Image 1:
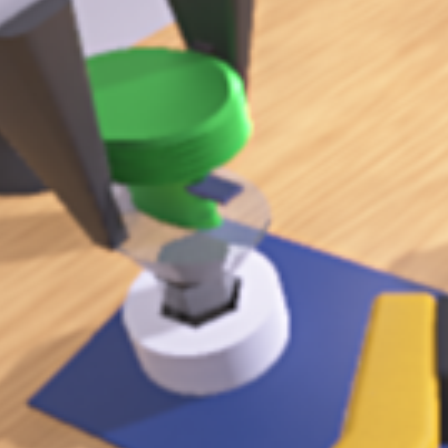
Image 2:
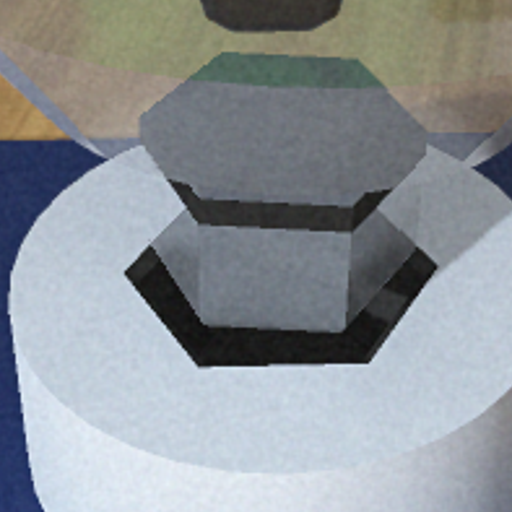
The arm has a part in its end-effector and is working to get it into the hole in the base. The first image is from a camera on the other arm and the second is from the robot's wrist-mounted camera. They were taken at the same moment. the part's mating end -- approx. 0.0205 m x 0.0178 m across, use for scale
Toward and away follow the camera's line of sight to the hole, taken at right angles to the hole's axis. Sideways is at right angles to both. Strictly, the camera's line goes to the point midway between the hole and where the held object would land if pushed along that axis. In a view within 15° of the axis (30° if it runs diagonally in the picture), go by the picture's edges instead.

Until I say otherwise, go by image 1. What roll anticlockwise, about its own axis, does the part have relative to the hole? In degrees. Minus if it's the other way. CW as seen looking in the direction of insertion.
-4
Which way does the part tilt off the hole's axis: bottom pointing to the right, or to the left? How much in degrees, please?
0°
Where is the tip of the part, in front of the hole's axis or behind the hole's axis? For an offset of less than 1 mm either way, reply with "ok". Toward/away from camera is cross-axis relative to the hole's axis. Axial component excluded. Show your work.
Image 1: bottom at (201, 290), hole at (201, 296)
Image 2: bottom at (279, 250), hole at (281, 269)
Let g be the gap along the axis, d the offset away from image 1's camera, and s the offset to the right in image 1
s ≈ 0.4 mm
In image 1 it looks 1.6 mm out along the axis: 0.73 g + 0.69 d = 1.6
In image 2 it looks 1.4 mm out along the axis: 0.77 g - 0.41 d - 0.49 s = 1.4
Solving: g = 2.1 mm, d = 0.1 mm
Final answer: ok
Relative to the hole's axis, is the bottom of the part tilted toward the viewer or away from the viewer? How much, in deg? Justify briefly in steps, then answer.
If it were straight, the part would be seen about 47° from end-on
It's seen about 49° from end-on
Its upper end leans 49 - 47 = 2° away from the viewer, so its bottom points toward the viewer
Final answer: 2° toward
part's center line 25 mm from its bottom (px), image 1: (177, 217)
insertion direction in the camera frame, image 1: [0.07, 0.72, 0.69]
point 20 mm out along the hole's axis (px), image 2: (279, 46)
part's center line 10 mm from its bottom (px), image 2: (282, 144)
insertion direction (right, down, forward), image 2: [0.00, 0.85, 0.52]
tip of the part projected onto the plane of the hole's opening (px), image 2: (279, 272)
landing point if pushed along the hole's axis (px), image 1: (202, 295)
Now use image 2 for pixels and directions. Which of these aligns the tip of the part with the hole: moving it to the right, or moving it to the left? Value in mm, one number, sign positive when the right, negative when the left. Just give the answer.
0.1
